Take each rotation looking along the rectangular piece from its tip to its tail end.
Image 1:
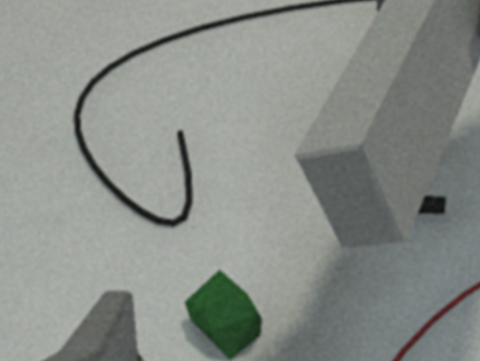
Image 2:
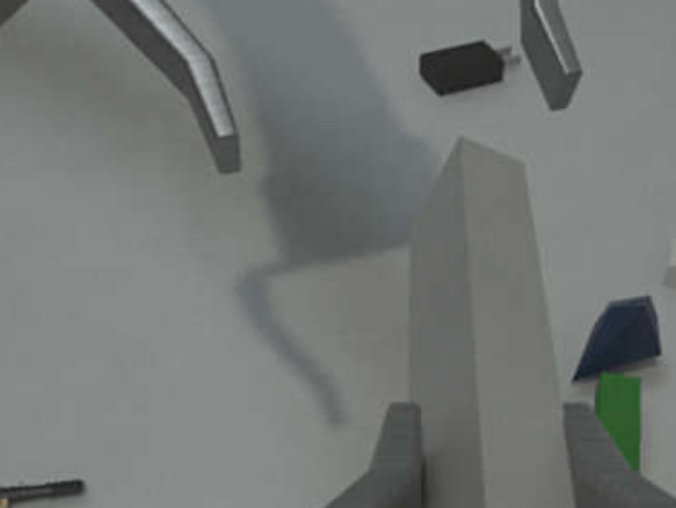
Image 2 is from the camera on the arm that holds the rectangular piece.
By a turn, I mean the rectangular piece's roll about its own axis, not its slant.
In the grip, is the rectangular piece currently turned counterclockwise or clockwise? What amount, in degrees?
Counterclockwise, 25°

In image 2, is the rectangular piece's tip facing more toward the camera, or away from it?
Away

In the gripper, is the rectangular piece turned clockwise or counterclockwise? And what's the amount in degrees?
Counterclockwise, 25°
